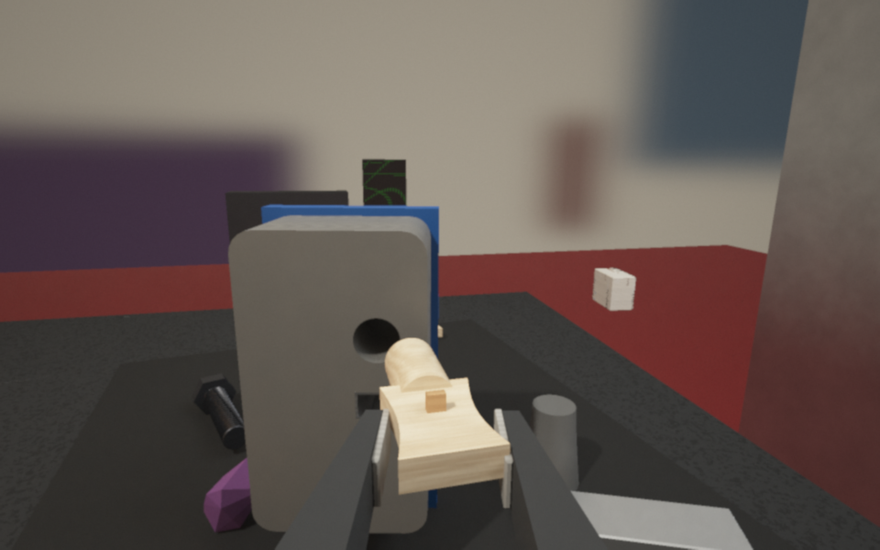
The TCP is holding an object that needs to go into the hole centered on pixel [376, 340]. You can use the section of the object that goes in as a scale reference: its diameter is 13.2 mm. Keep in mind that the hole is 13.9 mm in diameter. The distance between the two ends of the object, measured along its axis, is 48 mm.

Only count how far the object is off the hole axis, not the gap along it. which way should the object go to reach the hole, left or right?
left

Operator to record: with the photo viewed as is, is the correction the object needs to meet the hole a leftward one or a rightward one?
Leftward

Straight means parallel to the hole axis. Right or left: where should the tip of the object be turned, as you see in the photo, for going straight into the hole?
right
